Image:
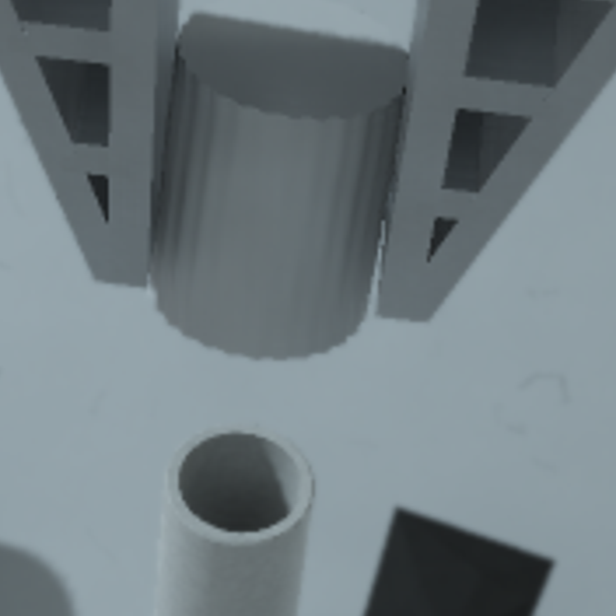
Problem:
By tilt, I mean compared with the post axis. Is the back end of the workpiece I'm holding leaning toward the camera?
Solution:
No.
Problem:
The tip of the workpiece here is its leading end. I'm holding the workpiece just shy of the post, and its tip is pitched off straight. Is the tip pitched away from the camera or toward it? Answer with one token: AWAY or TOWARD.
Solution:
TOWARD
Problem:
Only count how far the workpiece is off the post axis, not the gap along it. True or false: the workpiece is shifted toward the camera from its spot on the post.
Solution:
False
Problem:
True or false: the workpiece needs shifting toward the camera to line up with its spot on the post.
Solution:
True
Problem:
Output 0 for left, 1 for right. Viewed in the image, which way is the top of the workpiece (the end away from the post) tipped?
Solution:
1
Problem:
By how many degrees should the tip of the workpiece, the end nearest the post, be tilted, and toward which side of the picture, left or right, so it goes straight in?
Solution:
2° to the right
